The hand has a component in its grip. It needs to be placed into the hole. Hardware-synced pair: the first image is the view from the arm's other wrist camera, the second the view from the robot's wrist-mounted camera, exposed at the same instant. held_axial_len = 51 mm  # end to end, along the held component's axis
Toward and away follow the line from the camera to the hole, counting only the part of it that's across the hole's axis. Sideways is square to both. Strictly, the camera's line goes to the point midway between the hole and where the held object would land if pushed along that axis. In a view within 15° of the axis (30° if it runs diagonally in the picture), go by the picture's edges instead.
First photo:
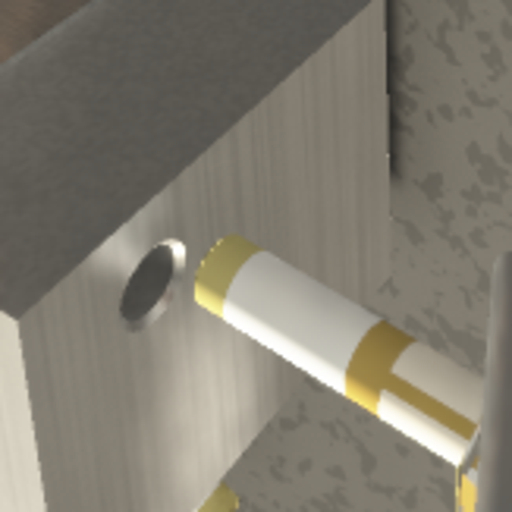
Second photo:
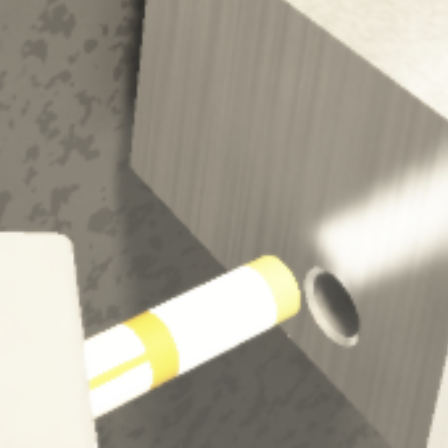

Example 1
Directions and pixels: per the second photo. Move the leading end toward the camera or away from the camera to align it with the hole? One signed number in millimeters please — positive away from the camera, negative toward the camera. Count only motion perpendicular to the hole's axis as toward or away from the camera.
-2.3
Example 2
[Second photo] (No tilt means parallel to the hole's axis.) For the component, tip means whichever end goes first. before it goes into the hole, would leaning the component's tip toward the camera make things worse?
no
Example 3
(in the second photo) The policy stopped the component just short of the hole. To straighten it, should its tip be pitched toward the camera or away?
Its tip should be pitched toward the camera.
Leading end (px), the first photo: [215, 266]
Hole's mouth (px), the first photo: [153, 285]
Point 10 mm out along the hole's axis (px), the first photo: [238, 331]
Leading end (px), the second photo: [281, 284]
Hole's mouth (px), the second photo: [331, 306]
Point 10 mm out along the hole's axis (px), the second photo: [263, 341]
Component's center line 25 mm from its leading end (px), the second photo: [104, 371]
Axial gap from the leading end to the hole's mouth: 3.1 mm
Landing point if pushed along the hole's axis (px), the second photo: [301, 274]
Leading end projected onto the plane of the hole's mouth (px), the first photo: [189, 252]
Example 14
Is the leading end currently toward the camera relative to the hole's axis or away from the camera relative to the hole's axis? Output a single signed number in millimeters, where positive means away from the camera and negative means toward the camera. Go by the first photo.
2.9
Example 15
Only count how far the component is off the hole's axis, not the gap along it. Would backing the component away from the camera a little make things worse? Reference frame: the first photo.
Yes
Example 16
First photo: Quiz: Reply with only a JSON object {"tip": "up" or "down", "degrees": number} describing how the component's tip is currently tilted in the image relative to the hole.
{"tip": "up", "degrees": 3}
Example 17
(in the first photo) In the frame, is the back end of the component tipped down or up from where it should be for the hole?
down
